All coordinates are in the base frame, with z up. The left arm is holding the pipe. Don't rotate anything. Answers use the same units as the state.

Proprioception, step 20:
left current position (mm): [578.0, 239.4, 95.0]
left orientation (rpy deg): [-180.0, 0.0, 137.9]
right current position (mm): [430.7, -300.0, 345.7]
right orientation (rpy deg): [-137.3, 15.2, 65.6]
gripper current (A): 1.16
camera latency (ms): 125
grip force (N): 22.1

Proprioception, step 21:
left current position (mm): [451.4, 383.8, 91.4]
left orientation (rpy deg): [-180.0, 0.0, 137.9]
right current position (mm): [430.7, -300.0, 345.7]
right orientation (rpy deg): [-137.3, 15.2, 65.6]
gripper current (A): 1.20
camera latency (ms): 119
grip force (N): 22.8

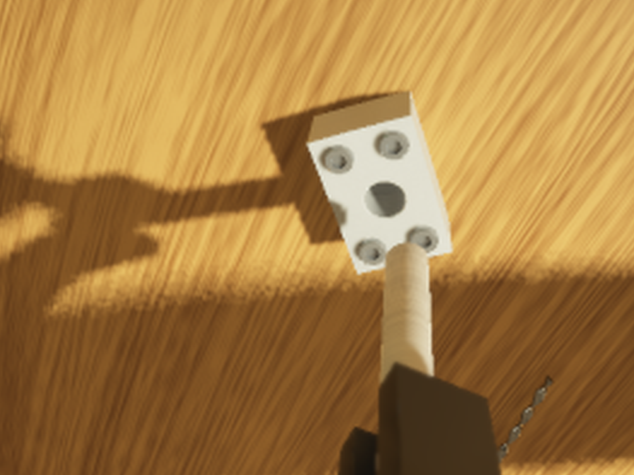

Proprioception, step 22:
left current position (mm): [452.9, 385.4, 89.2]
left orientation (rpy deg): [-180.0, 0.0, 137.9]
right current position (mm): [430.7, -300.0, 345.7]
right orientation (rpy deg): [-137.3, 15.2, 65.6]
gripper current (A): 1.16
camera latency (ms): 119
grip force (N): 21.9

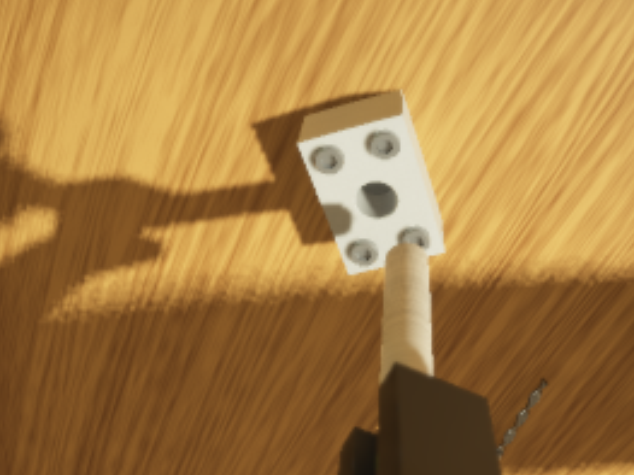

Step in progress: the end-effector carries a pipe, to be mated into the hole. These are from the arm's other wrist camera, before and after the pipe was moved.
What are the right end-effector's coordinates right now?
[430.7, -300.0, 345.7]
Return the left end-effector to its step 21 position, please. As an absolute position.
[451.4, 383.8, 91.4]
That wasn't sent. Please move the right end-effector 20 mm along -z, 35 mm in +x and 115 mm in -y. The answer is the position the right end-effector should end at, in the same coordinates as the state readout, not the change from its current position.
[465.7, -415.0, 325.7]
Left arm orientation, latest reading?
[-180.0, 0.0, 137.9]
